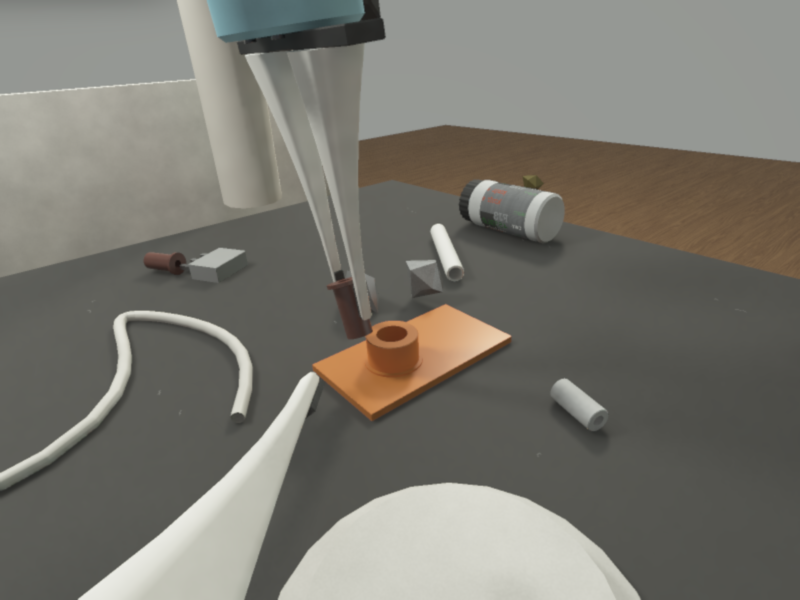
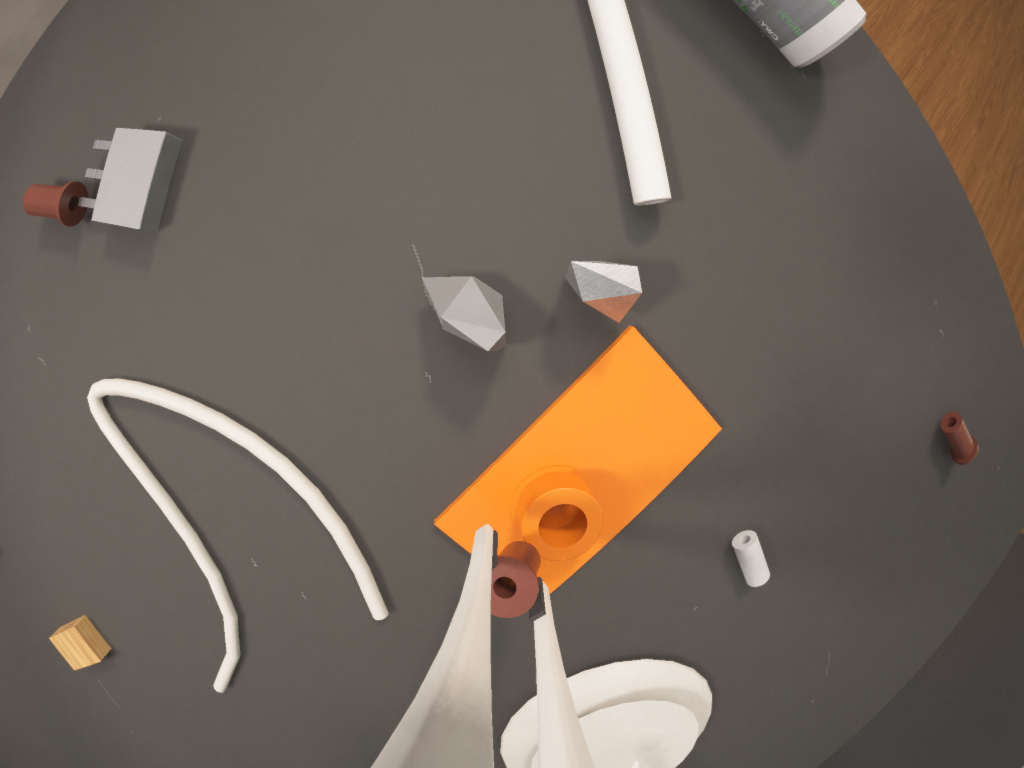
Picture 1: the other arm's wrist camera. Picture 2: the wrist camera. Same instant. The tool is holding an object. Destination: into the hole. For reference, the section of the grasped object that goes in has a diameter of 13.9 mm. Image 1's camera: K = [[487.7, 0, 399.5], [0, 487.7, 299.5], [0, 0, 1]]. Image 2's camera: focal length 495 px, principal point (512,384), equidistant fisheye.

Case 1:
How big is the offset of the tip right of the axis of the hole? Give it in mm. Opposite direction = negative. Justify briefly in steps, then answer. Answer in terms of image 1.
Tip at (360,334), hole at (391,333)
Gap along the axis ≈ 5.0 mm
Pushed straight in, it lands at (361,342)
Its miss has a component of 31.5 px left
Scale that way ≈ 1.88 px/mm
Offset = 31.5 / 1.88 = 16.8 mm
Final answer: -16.8
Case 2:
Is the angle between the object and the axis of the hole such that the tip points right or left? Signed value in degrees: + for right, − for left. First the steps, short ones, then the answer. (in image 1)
Tip at (360,334)
20 mm back along its center line: (349,298)
If it were straight, that would be at (356,300)
The difference has a component of 7.7 px left
At about 1.97 px/mm, that's 7.7 / 1.97 = 3.9 mm
Its tail end leans asin(3.9 / 20) = 11° that way, so its tip points right
Final answer: 11
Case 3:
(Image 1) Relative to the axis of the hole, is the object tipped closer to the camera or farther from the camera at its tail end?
Farther
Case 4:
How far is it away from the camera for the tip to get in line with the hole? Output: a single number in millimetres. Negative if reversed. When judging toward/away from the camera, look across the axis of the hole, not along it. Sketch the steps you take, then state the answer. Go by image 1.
Image 1: tip at (360,334), hole at (391,333)
Image 2: tip at (520,560), hole at (563,526)
Let g be the gap along the axis, d the offset away from image 1's camera, and s the offset to the right in image 1
s ≈ -16.8 mm
In image 1 it looks 0.5 mm out along the axis: 0.86 g + 0.52 d + 0.02 s = 0.5
In image 2 it looks 5.4 mm out along the axis: 0.49 g - 0.85 d + 0.17 s = 5.4
Solving: g = 5.1 mm, d = -6.8 mm
Final answer: 6.8
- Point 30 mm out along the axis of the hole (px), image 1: (388,283)
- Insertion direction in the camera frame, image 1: [0.05, 0.89, 0.46]
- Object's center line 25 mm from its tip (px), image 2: (507,582)
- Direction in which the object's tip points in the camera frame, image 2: [0.16, 0.08, 0.98]
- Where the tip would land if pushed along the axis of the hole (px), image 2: (518,553)
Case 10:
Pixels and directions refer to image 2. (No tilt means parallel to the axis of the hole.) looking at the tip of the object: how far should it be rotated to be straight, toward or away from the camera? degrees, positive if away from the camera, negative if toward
-19°
